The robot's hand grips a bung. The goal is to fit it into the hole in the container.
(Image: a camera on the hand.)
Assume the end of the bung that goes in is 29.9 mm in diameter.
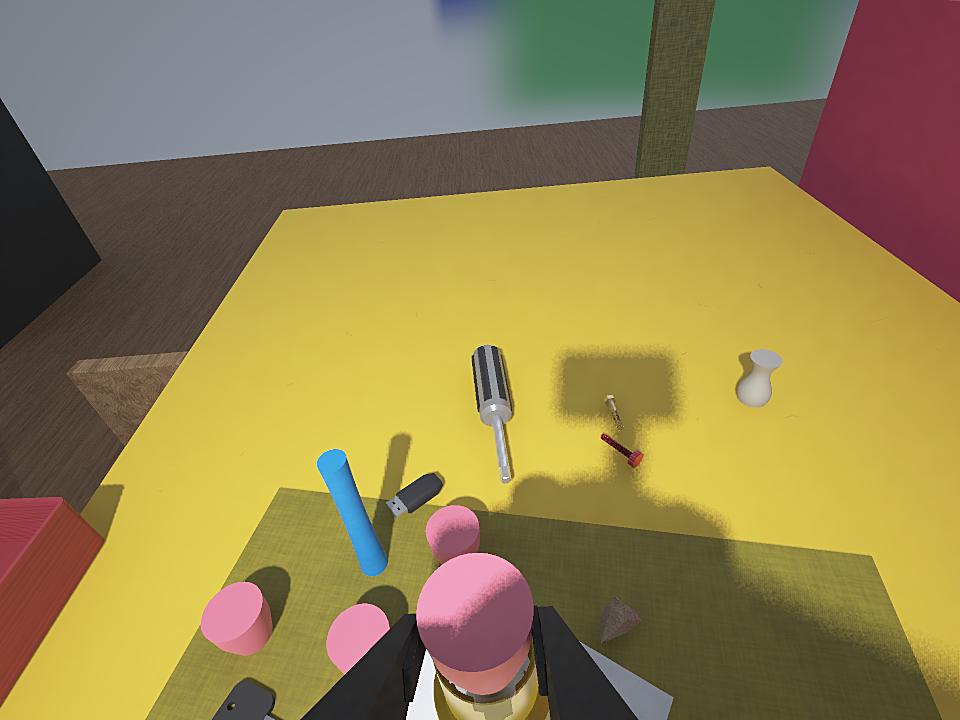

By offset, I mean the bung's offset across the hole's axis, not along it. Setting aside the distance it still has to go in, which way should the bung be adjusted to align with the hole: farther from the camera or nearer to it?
Farther
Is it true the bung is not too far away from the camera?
Yes
